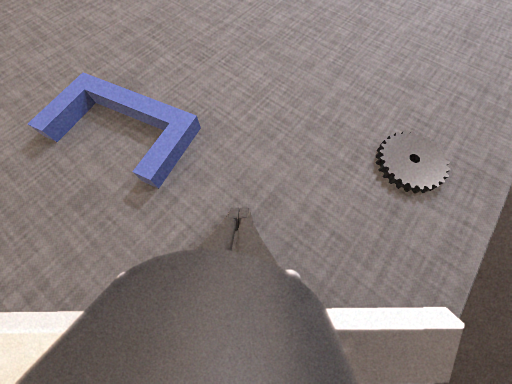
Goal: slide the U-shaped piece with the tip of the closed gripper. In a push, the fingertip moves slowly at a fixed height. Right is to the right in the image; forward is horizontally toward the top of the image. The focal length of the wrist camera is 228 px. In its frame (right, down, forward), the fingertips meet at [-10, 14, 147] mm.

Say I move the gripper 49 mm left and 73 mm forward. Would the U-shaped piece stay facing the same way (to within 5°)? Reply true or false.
false
